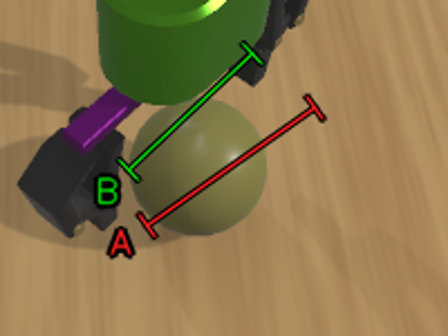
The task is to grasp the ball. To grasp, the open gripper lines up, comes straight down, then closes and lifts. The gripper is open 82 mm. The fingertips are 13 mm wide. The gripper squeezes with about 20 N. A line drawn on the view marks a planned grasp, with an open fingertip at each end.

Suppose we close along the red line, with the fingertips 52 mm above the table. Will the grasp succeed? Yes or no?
No
